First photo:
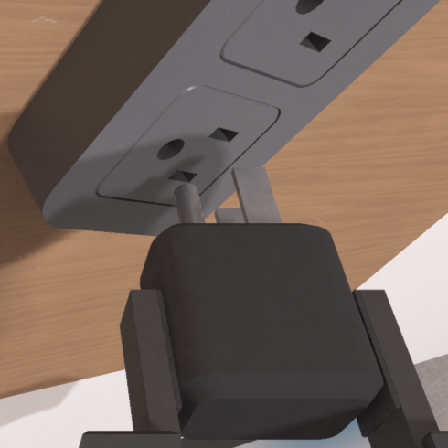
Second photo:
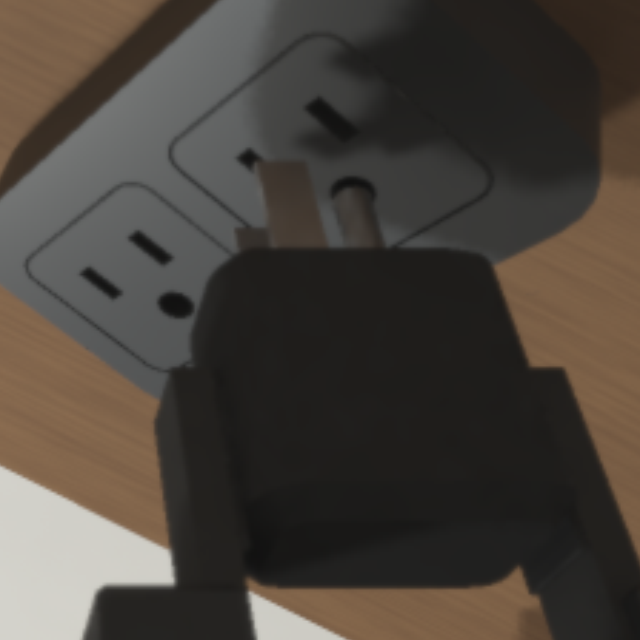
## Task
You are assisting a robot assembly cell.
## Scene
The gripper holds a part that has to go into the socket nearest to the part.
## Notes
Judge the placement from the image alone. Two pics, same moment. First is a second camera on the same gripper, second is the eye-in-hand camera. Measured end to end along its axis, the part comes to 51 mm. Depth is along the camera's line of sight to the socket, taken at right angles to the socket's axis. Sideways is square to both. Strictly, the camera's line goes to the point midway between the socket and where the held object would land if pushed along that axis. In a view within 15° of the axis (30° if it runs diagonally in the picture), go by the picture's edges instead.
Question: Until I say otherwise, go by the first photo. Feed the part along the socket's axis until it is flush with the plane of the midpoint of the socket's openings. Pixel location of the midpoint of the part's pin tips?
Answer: (191, 157)

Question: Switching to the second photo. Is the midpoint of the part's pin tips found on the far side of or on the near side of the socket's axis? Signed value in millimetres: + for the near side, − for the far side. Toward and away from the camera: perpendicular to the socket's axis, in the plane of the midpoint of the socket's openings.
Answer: 2.2

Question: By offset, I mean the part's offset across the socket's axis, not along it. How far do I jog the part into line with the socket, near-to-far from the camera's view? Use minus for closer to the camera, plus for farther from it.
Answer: +2.2 mm

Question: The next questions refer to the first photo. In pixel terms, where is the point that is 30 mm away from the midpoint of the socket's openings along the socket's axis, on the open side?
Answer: (265, 266)

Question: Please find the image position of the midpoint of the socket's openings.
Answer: (188, 153)

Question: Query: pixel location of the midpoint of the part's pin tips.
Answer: (213, 189)

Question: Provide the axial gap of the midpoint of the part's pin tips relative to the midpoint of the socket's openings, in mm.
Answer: 9.1 mm

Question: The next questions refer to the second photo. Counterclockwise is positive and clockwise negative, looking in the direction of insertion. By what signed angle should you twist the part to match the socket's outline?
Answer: -31°

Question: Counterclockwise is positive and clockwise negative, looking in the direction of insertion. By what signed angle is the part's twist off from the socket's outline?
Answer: +31°

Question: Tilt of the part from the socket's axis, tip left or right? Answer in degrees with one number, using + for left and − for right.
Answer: 20

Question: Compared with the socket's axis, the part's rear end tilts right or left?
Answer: right

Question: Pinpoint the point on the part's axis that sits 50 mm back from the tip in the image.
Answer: (395, 545)

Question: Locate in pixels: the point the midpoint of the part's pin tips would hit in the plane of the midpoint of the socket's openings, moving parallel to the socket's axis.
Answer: (316, 154)

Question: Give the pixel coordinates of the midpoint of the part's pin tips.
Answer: (305, 196)

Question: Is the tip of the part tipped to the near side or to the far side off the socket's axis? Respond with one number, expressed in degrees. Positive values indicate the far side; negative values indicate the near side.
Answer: -6

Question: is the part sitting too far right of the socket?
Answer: no

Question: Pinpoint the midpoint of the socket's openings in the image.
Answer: (322, 168)

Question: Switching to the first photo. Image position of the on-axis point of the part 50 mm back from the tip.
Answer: (269, 413)

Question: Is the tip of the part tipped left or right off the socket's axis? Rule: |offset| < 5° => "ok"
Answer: right

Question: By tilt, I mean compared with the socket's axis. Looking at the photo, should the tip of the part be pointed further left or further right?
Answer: It should be pointed further left.
